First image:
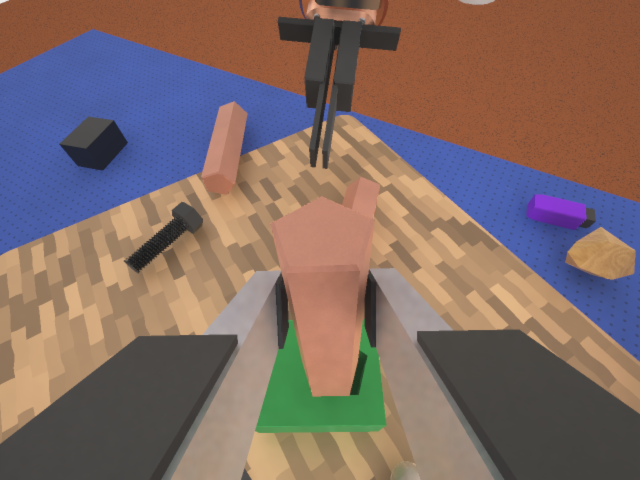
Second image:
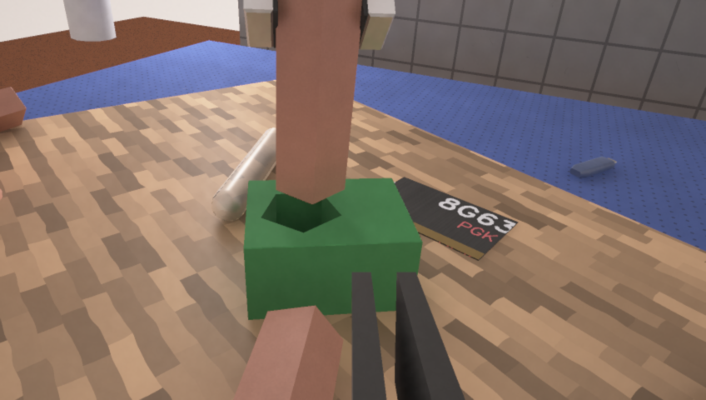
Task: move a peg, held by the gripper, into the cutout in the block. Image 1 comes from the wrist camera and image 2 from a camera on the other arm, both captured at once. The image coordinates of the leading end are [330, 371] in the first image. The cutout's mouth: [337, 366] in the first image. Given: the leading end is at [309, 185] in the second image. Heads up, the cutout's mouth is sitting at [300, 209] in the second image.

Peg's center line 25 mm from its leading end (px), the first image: [329, 353]
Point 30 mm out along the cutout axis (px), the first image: [338, 351]
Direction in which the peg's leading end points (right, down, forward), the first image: [0.05, 0.65, 0.76]
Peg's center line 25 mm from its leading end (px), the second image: [312, 137]
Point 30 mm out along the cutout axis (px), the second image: [301, 150]
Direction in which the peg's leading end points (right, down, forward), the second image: [-0.09, 0.81, 0.58]
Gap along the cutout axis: 10 mm
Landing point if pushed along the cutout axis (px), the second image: [309, 204]
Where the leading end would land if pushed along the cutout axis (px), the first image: [330, 375]
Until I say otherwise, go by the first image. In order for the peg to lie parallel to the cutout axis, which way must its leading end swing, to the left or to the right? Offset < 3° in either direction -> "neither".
neither
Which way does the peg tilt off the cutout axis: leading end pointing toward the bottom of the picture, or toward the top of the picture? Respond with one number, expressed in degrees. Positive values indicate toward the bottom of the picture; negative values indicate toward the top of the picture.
+6
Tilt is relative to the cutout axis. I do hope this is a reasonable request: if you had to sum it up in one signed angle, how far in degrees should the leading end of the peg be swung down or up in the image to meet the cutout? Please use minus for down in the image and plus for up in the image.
+6°
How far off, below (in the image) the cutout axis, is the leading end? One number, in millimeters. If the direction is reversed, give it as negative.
+5
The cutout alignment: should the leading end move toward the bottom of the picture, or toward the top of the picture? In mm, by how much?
5 mm up
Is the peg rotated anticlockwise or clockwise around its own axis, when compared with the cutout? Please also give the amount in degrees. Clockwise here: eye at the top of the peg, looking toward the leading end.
0°
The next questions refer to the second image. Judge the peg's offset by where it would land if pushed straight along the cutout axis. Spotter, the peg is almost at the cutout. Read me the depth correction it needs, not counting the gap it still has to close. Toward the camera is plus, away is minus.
+5 mm
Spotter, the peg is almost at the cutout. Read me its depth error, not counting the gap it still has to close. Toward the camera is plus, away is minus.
-5 mm
